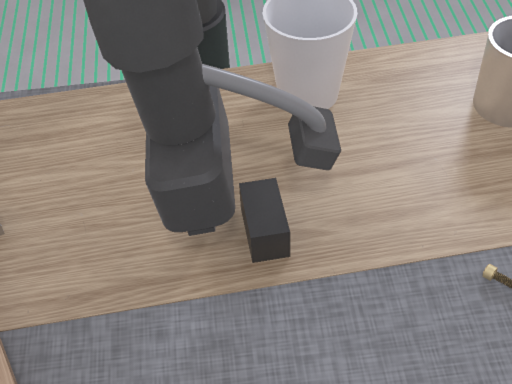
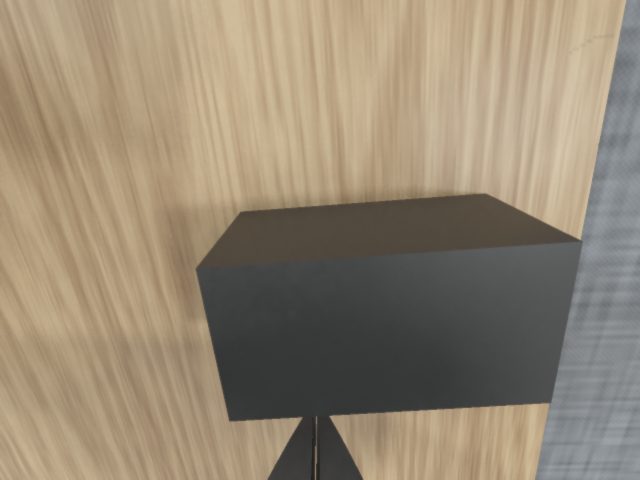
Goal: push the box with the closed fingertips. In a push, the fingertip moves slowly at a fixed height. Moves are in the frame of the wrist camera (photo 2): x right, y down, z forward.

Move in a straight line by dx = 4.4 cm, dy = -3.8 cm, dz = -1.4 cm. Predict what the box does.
It slides, and turns counterclockwise by about 25° (seen from above).

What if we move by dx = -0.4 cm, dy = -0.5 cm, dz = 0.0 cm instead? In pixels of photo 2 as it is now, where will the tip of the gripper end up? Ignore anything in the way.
(300, 406)
